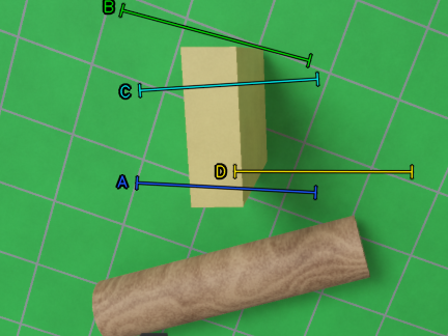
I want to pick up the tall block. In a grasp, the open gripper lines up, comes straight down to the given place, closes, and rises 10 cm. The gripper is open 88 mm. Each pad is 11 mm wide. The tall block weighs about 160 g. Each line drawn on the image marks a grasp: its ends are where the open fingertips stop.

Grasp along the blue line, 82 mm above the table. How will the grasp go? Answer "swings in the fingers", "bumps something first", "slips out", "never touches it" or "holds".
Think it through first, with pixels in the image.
Open fingertips: (137, 182) and (315, 192)
Way in: clear.
The fingers overlap it by 30 mm from their tips.
Width at the pads: 22 mm
Once gripped, the pads press on it head-on.
Weight: about 160 g
Center of mass: (232, 116), 33 mm horizontally from the middle of where it's gripped
The pads can hold that.
Answer: holds
